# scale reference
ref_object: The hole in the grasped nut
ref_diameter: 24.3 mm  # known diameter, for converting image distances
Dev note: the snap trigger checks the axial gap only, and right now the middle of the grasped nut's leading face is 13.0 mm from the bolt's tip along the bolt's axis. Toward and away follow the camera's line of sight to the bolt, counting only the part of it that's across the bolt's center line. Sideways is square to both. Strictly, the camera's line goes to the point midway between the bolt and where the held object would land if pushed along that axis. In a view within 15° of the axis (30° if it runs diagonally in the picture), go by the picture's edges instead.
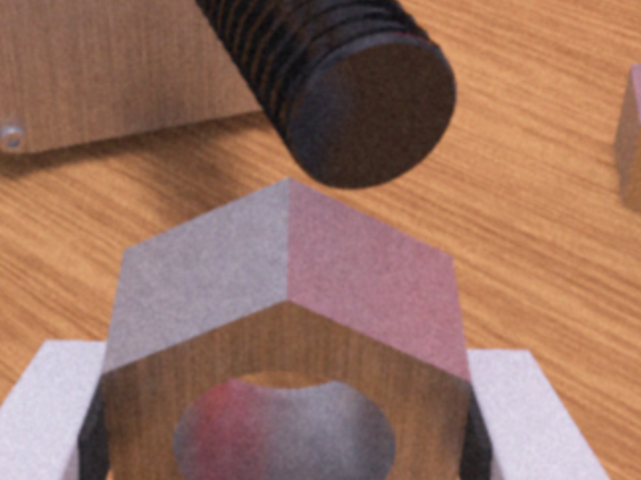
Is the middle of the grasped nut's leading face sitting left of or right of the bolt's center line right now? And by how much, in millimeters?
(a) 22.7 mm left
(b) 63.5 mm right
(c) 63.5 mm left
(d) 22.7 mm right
a
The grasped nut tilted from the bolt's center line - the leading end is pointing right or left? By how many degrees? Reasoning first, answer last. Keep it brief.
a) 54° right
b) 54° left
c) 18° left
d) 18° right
Leading end at (286, 320)
20 mm back along its center line: (284, 446)
If it were straight, that would be at (347, 439)
The difference has a component of 57.0 px left
At about 9.09 px/mm, that's 57.0 / 9.09 = 6.3 mm
Its tail end leans asin(6.3 / 20) = 18° that way, so its leading end points right
Answer: d
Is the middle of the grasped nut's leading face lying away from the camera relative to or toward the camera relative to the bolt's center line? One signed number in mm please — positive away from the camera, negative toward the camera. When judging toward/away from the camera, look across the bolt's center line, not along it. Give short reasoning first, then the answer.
Leading end at (286, 320), bolt at (376, 118)
Gap along the axis ≈ 13.0 mm
Pushed straight on, it lands at (252, 255)
Its miss has a component of 51.4 px away from the camera
Scale that way ≈ 5.77 px/mm
Offset = 51.4 / 5.77 = 8.9 mm
Answer: 8.9
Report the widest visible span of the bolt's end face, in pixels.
173 px
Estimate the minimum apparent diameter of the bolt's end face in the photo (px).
129 px
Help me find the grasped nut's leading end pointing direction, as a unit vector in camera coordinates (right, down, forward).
[0.03, -0.59, 0.80]
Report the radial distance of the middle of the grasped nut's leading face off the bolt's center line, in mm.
24.4 mm
